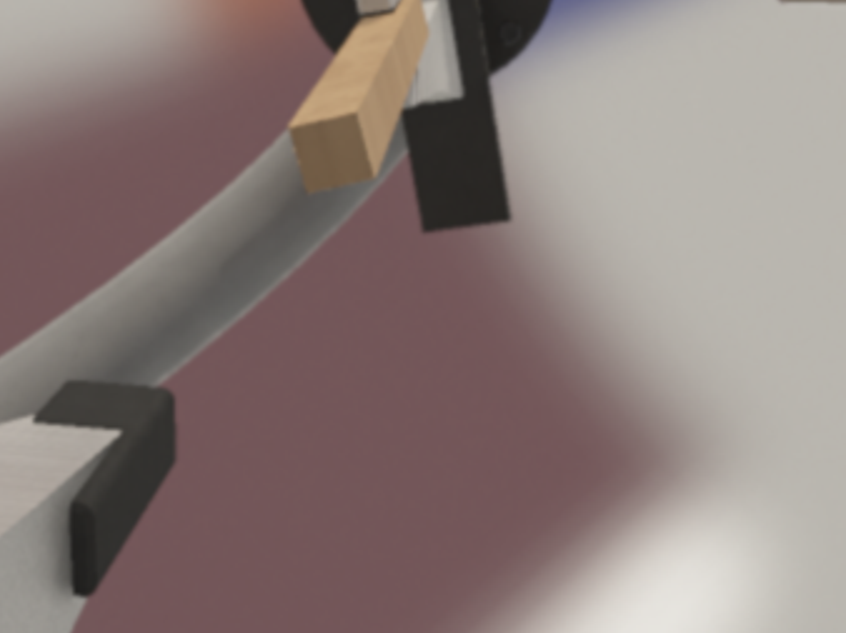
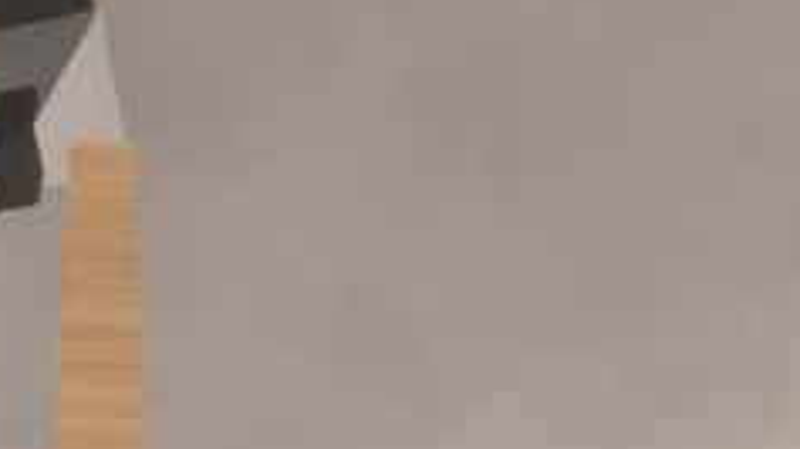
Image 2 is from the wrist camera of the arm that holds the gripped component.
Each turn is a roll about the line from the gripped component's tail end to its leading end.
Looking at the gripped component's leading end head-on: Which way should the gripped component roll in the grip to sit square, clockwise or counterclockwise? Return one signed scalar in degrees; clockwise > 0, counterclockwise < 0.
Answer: 4
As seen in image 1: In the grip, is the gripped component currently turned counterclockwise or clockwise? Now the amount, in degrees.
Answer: 4° counterclockwise
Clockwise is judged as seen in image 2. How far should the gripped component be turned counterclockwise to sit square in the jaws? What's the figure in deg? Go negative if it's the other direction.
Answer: 4
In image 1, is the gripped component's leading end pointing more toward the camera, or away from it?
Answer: Toward
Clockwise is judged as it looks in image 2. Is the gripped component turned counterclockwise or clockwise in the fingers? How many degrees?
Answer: 4° clockwise
